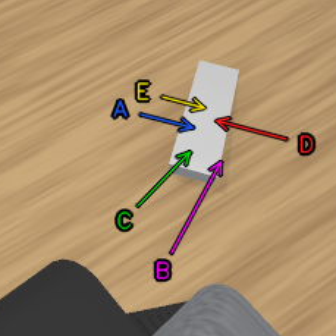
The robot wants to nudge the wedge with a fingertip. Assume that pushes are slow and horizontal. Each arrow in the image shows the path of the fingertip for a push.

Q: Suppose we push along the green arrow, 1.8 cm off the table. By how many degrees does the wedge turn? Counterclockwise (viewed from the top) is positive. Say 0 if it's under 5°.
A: 0
